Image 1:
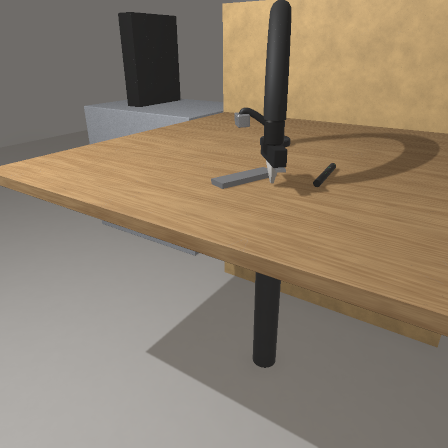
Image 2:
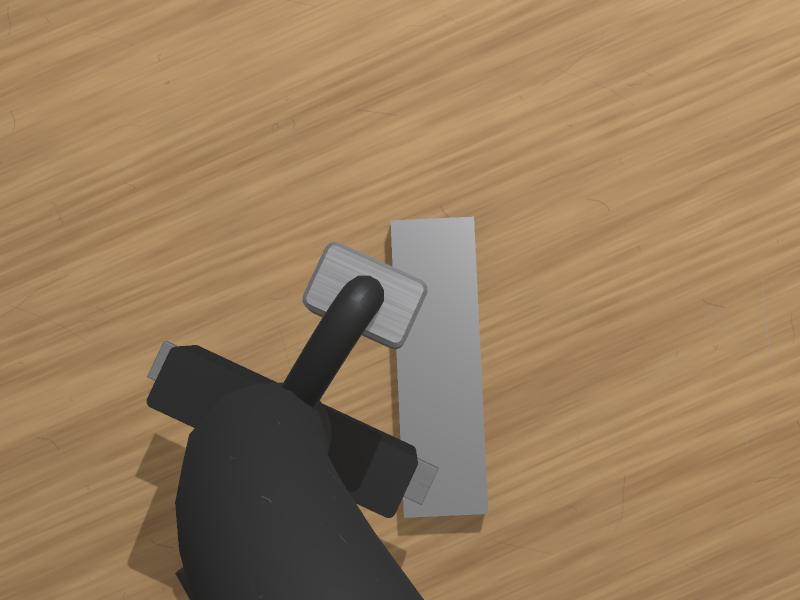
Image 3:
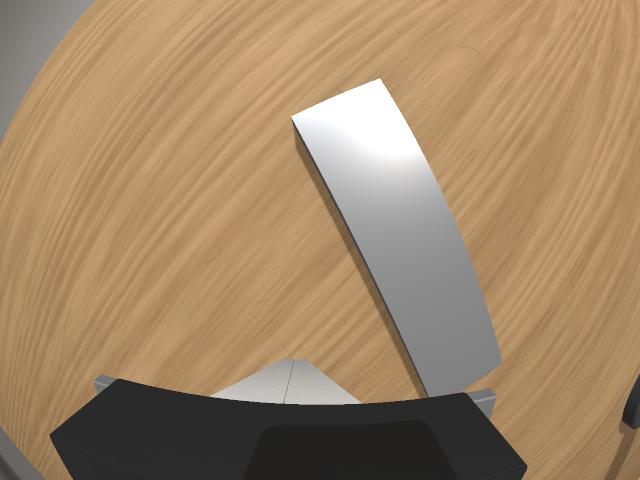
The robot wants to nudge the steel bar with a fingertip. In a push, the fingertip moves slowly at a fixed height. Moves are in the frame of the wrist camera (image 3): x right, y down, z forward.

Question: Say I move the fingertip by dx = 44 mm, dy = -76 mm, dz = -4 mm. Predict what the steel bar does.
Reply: It slides, and turns clockwise by about 25° (seen from above).

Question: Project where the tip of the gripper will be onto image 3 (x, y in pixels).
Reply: (399, 186)

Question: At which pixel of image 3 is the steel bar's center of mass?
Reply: (414, 253)

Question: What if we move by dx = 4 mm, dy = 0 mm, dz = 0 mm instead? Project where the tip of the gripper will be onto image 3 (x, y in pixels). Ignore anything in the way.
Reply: (303, 363)
